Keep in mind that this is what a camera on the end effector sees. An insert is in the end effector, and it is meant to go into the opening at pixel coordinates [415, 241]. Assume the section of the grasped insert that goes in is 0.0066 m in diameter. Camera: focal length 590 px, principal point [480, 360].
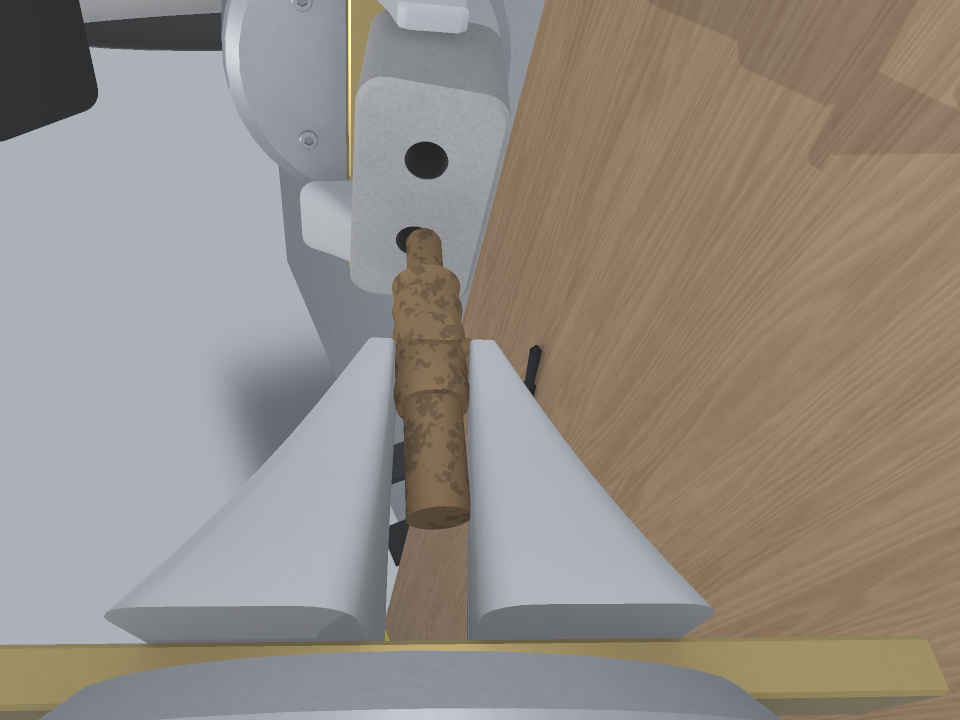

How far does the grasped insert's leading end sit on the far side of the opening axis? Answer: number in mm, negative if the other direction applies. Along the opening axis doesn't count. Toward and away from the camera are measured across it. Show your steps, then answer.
Tip at [423, 238], opening at [415, 241]
Gap along the axis ≈ 7.2 mm
Pushed straight in, it lands at [424, 214]
Its miss has a component of 27.9 px closer to the camera
Scale that way ≈ 3.86 px/mm
Offset = 27.9 / 3.86 = 7.2 mm
Answer: -7.2
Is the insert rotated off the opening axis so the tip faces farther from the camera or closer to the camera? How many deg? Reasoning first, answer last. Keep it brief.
If it were straight, the insert would be seen about 41° from end-on
It's seen about 44° from end-on
Its rear end leans 44 - 41 = 3° farther from the camera, so its tip points closer to the camera
Answer: 3° closer
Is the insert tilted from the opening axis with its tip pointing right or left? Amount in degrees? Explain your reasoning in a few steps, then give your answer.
Tip at [423, 238]
50 mm back along its center line: [437, 487]
If it were straight, that would be at [410, 480]
The difference has a component of 27.8 px right
At about 7.14 px/mm, that's 27.8 / 7.14 = 3.9 mm
Its rear end leans asin(3.9 / 50) = 4° that way, so its tip points left
Answer: 4° left
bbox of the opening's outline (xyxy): [396, 227, 433, 254]
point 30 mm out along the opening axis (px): [407, 356]
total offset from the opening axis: 7.4 mm
